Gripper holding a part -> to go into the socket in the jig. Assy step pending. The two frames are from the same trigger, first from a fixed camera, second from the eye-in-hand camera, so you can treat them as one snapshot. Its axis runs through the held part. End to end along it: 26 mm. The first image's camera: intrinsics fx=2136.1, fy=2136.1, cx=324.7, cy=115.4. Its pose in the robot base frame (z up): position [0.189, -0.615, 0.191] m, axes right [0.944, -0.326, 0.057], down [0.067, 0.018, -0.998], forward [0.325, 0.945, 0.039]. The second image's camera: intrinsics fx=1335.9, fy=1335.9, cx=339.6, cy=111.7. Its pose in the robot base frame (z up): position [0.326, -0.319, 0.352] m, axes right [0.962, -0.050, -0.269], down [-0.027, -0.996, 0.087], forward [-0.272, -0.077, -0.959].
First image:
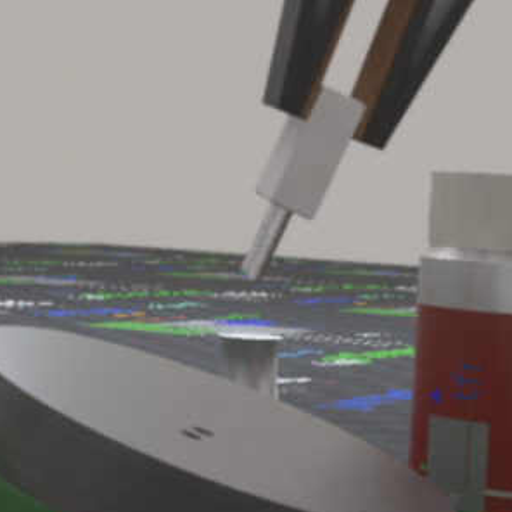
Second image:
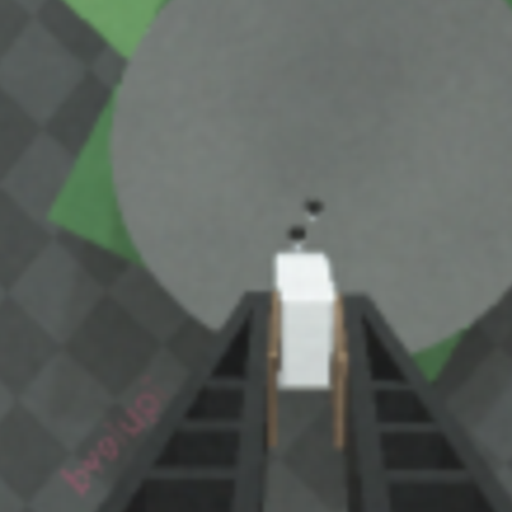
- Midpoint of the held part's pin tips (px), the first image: [250, 275]
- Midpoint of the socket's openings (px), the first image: [197, 433]
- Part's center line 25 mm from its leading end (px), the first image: [333, 97]
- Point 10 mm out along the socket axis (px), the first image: [225, 360]
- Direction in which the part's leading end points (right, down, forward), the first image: [-0.42, 0.91, -0.01]
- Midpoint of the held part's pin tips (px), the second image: [295, 272]
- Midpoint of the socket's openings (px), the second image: [305, 222]
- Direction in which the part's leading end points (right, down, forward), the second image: [-0.08, -0.21, 0.97]
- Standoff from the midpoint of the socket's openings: 21.5 mm
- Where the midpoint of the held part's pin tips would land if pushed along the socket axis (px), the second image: [299, 221]
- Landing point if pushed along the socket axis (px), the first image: [191, 431]
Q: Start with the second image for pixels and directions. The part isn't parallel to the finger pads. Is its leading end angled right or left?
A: Left
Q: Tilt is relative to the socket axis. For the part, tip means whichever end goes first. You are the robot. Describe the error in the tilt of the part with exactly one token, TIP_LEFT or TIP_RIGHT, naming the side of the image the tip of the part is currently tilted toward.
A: TIP_LEFT
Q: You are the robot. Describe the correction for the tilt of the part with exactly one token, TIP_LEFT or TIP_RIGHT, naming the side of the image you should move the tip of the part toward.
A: TIP_RIGHT
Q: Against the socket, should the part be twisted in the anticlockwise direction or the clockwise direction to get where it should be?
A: clockwise
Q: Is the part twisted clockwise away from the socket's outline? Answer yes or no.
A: No
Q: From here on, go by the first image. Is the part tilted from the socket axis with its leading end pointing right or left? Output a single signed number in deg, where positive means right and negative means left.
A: -4
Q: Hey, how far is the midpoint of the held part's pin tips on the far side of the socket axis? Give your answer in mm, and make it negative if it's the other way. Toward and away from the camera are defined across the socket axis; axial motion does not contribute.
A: 0.0
